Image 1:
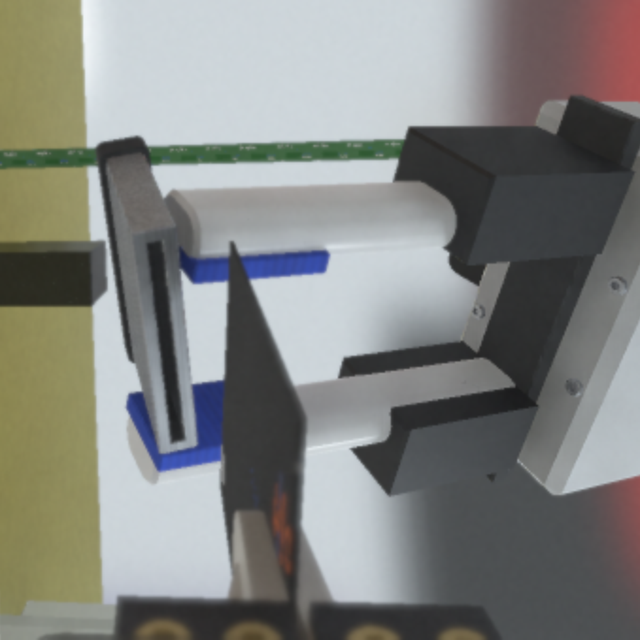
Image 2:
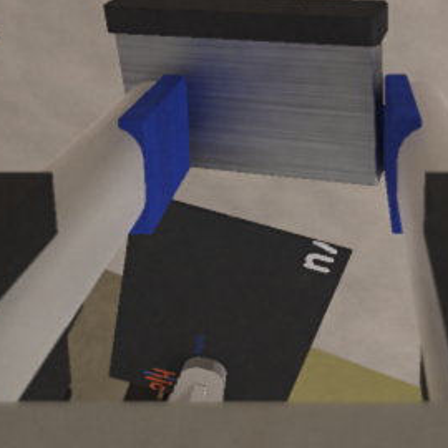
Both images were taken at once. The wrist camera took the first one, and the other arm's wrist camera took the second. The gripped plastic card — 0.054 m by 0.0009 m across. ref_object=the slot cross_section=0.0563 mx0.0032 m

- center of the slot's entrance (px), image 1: (167, 349)
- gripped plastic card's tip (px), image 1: (226, 365)
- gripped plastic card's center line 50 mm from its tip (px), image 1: (252, 487)
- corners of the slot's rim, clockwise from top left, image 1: (147, 244), (162, 241), (184, 440), (171, 443)
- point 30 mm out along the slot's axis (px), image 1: (201, 451)
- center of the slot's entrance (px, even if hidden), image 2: (258, 164)
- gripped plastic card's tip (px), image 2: (244, 220)
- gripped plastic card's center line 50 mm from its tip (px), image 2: (212, 334)
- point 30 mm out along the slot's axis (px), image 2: (268, 263)
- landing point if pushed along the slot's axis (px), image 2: (241, 188)
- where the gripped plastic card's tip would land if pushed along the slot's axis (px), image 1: (215, 339)
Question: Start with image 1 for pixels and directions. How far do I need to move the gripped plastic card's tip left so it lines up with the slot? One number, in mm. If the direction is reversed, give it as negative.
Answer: 10.7
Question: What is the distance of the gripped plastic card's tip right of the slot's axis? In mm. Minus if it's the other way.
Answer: 10.7
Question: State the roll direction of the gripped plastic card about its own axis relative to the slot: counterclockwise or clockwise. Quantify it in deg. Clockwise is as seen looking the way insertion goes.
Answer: clockwise, 9 deg
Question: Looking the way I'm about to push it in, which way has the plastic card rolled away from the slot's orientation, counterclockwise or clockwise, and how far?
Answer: Clockwise, 9°.
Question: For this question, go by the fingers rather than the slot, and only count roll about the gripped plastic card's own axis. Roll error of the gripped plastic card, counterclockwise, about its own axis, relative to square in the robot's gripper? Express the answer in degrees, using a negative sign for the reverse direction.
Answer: 0
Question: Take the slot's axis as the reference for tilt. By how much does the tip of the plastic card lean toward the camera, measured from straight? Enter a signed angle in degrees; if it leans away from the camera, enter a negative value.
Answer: -22°
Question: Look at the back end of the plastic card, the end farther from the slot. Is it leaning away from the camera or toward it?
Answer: Toward it
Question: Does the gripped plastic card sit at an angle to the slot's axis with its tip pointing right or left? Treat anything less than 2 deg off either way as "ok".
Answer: right
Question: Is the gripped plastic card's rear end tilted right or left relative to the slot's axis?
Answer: left
